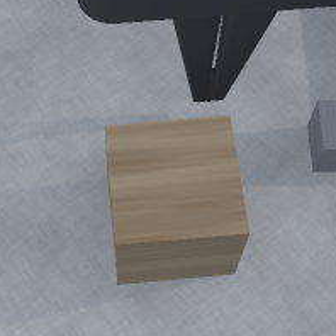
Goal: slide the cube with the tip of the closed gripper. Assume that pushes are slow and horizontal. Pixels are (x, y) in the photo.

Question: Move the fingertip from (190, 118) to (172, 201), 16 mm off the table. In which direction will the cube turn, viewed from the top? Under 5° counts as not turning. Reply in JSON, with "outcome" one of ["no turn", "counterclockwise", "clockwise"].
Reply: {"outcome": "no turn"}
